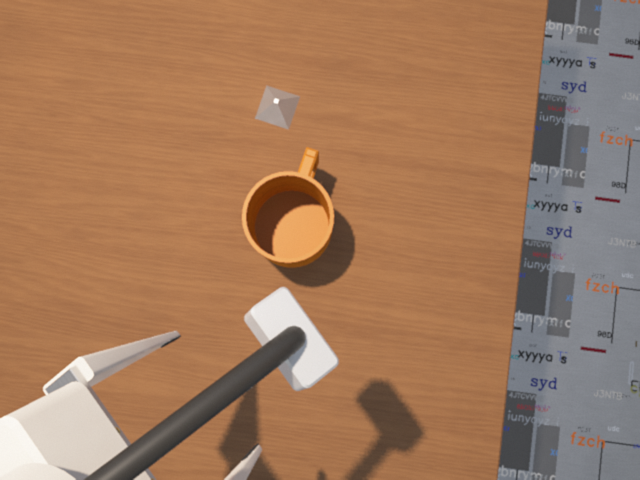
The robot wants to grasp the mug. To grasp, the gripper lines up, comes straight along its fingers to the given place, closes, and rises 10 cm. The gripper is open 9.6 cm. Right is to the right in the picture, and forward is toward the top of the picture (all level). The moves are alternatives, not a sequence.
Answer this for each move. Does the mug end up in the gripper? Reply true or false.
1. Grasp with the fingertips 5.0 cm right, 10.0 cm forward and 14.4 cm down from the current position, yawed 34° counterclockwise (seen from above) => false
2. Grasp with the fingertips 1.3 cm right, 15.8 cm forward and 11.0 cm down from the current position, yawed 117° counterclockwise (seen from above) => false
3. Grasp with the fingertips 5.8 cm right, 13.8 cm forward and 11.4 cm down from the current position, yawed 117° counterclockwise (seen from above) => true
